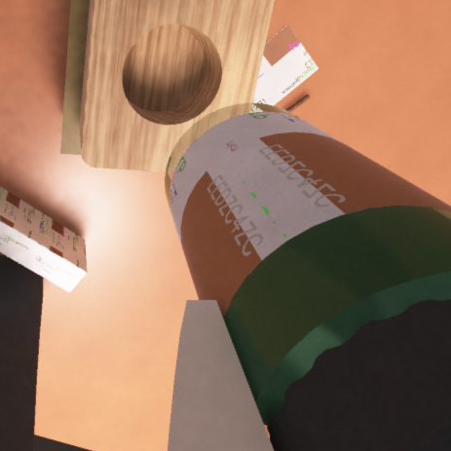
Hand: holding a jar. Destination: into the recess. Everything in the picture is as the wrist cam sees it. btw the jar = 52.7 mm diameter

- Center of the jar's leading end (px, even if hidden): [240, 176]
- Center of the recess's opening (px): [172, 76]
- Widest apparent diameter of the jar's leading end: 147 px
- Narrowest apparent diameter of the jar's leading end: 127 px
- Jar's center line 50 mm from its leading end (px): [315, 270]
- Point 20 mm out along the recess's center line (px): [182, 83]
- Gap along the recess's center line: 91.9 mm
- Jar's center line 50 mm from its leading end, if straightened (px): [333, 268]
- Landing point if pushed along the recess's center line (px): [174, 109]
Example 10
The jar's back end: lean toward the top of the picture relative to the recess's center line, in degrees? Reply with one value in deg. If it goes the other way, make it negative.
0
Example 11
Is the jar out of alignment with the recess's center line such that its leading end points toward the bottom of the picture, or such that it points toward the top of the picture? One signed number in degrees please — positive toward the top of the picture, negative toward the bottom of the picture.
0
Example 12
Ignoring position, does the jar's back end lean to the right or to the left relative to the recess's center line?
Left
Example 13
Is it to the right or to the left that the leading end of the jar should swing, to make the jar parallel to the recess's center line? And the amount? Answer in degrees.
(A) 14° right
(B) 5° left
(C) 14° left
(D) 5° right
B
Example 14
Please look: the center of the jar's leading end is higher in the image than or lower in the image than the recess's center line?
Lower
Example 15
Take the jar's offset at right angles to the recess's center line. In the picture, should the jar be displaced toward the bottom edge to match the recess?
No
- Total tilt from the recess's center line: 5°
